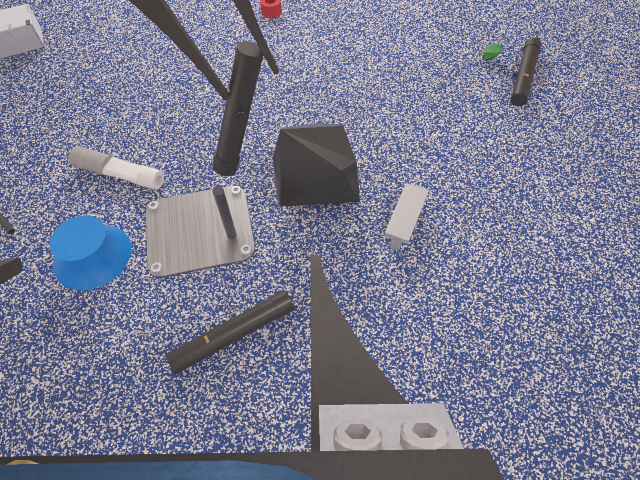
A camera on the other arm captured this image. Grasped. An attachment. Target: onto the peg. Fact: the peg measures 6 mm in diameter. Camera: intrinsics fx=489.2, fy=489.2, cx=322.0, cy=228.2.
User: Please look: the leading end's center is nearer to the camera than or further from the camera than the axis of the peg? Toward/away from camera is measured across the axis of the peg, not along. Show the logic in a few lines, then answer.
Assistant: Leading end at x=224, y=168, peg at x=217, y=190
Gap along the axis ≈ 10.2 mm
Pushed straight on, it lands at x=228, y=180
Its miss has a component of 6.6 px further from the camera
Scale that way ≈ 1.46 px/mm
Offset = 6.6 / 1.46 = 4.5 mm
Answer: Further
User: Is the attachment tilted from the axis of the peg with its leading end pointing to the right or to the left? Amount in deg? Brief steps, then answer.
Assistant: Leading end at x=224, y=168
50 mm back along its center line: x=242, y=84
If it were straight, that would be at x=203, y=90
The difference has a component of 39.9 px to the right
At about 2.33 px/mm, that's 39.9 / 2.33 = 17.1 mm
Its tail end leans asin(17.1 / 50) = 20° that way, so its leading end points to the left
Answer: 20 degrees left
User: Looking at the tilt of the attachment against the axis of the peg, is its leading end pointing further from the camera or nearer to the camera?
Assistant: Nearer
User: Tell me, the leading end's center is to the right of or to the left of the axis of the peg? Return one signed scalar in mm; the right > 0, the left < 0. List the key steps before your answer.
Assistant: Leading end at x=224, y=168, peg at x=217, y=190
Gap along the axis ≈ 10.2 mm
Pushed straight on, it lands at x=228, y=180
Its miss has a component of 12.5 px to the right
Scale that way ≈ 1.94 px/mm
Offset = 12.5 / 1.94 = 6.4 mm
Answer: 6.4
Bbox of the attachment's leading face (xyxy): [212, 159, 237, 176]
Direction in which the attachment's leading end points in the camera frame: [-0.30, 0.64, 0.70]
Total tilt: 20 degrees
